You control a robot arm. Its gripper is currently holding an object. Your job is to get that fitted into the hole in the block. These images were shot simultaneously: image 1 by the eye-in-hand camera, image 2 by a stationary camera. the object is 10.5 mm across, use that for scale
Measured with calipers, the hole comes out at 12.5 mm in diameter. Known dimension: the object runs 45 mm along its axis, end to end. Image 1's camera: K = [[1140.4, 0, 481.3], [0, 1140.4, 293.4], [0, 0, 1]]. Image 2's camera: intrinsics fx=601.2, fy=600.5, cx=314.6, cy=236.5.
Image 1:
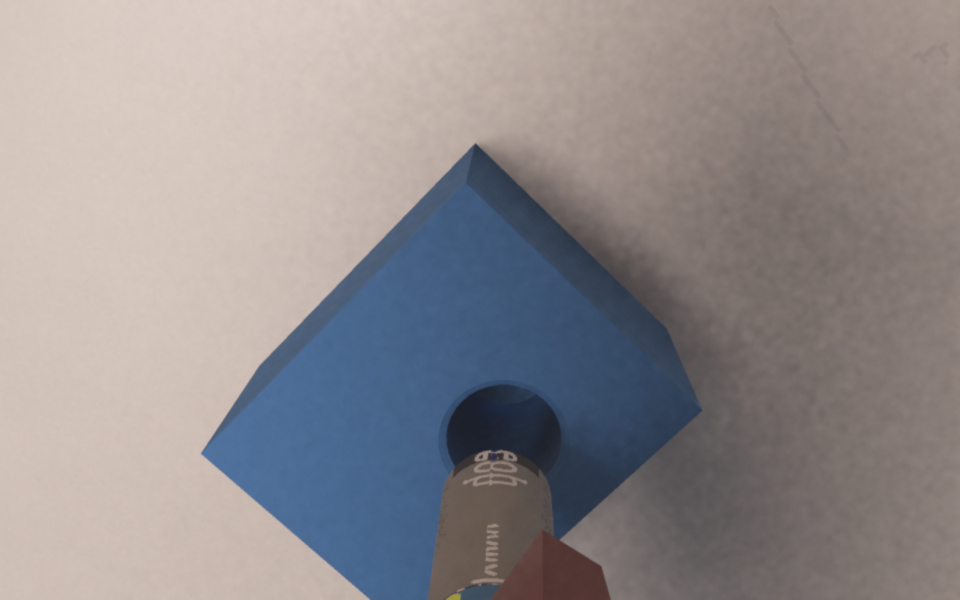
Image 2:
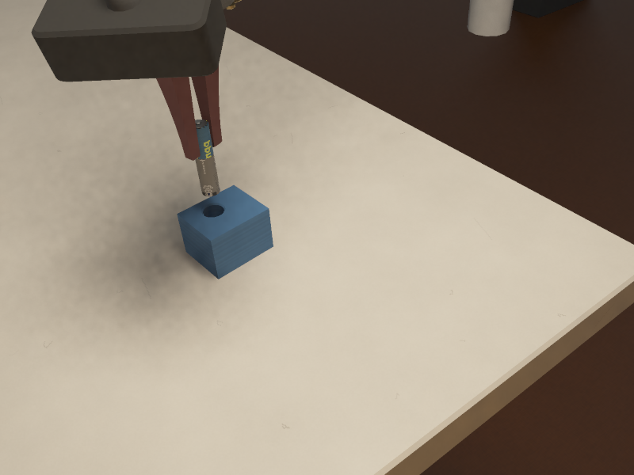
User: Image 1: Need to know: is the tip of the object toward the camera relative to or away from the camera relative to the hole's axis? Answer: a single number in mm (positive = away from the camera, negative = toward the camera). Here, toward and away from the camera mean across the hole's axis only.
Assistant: 1
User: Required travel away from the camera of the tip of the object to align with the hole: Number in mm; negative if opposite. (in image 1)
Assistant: -1
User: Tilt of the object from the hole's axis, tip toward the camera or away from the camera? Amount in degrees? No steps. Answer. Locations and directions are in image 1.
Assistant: toward, 0.2 degrees
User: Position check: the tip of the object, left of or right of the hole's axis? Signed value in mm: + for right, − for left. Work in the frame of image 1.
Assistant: -1
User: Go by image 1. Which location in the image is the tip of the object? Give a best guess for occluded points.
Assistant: (496, 498)
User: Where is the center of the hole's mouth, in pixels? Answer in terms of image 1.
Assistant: (503, 441)
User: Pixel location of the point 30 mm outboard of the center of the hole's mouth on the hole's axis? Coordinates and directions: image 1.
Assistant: (500, 585)
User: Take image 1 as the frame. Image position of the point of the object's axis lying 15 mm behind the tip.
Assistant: (494, 577)
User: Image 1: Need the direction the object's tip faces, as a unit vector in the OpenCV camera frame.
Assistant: [0.03, -0.27, 0.96]
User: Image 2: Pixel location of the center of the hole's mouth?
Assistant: (213, 210)
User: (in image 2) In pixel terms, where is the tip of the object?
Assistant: (211, 191)
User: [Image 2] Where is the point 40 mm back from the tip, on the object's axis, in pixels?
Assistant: (199, 130)
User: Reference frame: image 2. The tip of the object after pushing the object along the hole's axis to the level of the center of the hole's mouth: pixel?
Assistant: (214, 209)
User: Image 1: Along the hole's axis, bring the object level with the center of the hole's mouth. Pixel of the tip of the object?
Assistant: (498, 446)
